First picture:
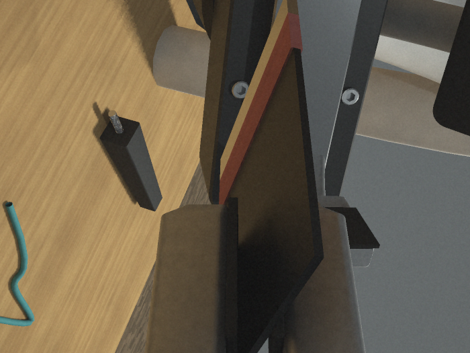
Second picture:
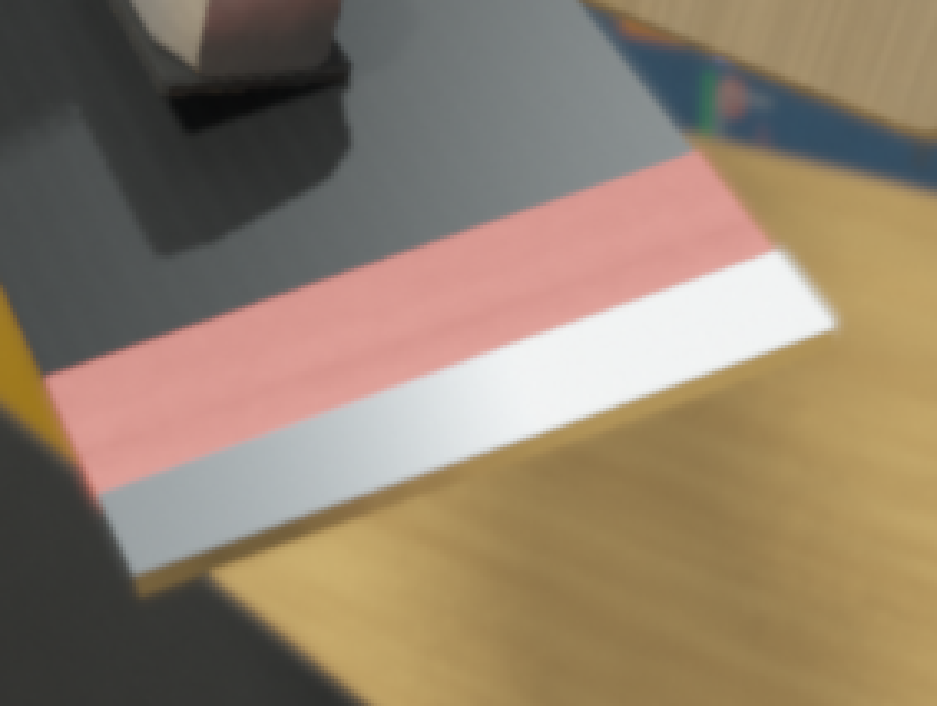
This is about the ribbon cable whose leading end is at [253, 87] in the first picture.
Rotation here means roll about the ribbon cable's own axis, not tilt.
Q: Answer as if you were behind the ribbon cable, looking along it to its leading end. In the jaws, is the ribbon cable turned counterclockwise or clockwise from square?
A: clockwise
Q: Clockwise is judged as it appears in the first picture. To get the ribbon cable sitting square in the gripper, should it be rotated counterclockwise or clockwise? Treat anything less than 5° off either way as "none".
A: counterclockwise
